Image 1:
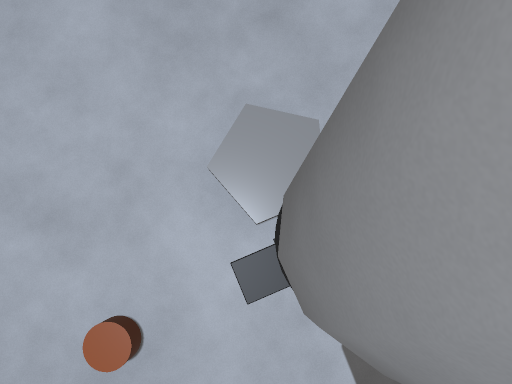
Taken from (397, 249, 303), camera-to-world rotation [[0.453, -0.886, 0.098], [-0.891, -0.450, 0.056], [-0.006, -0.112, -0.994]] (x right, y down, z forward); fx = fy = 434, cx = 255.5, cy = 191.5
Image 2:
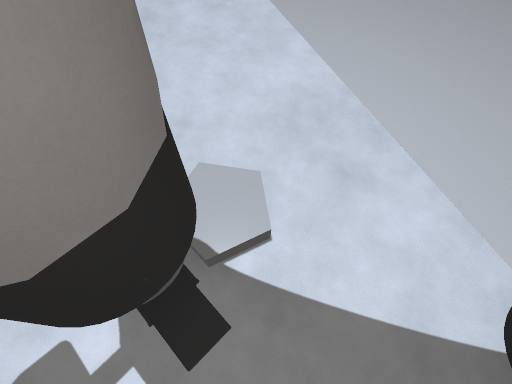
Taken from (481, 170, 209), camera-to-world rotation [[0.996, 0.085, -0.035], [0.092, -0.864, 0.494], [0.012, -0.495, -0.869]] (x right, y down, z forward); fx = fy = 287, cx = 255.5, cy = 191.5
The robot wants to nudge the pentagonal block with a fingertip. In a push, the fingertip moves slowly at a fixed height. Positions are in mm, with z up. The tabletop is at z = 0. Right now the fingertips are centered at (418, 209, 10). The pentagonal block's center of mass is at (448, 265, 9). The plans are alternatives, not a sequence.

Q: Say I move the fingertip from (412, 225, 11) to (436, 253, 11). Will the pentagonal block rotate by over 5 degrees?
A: No.

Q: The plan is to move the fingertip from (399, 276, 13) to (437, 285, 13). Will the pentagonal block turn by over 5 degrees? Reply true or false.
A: true

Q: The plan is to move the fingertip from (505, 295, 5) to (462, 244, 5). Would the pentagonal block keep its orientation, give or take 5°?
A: No.
